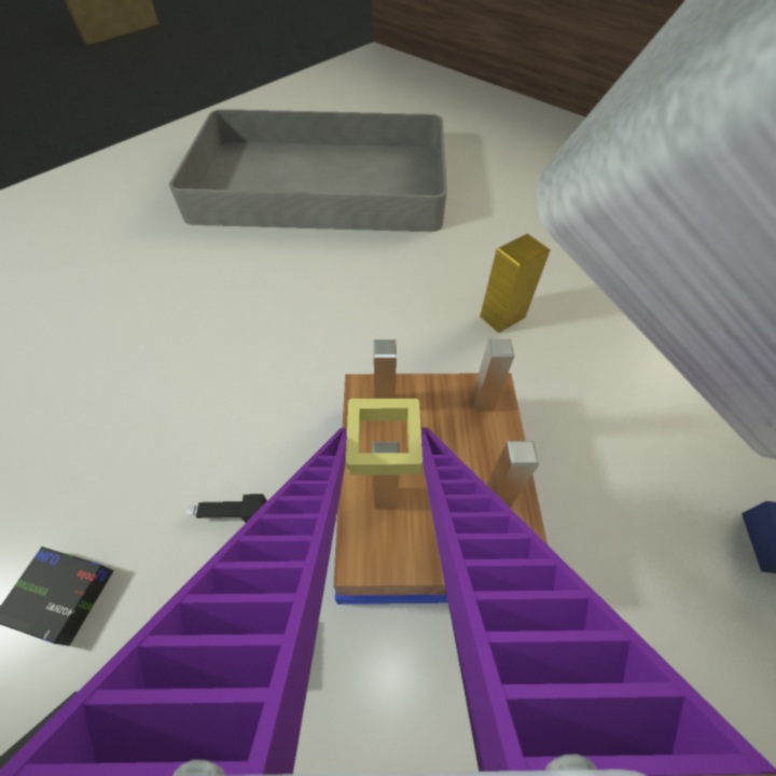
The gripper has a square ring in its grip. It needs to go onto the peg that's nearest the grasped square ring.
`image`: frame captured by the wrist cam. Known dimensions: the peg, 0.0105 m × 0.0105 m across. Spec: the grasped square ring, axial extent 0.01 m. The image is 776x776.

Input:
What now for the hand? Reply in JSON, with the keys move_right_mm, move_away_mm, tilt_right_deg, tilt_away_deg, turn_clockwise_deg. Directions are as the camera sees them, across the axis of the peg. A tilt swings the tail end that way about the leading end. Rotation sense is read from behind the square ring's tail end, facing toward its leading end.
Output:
{"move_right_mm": 0.8, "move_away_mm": -2.2, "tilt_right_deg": 0, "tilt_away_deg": 2, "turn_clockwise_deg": 0}

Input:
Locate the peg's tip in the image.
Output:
(385, 452)

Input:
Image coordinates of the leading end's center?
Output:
(383, 441)

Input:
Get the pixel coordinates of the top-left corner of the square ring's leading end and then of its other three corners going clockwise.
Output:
(350, 411), (417, 411), (420, 474), (347, 475)

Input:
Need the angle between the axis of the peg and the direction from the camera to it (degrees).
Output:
26

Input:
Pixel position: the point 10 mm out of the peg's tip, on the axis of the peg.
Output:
(385, 440)

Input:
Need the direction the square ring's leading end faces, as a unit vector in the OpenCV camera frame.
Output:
[-0.01, 0.54, 0.84]

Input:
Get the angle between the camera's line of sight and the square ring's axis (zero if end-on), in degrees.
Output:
26

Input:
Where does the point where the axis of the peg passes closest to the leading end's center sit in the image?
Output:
(385, 447)

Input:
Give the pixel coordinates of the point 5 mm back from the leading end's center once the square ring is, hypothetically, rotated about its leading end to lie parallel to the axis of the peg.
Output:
(383, 435)

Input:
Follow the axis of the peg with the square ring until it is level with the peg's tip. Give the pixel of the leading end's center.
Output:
(383, 447)
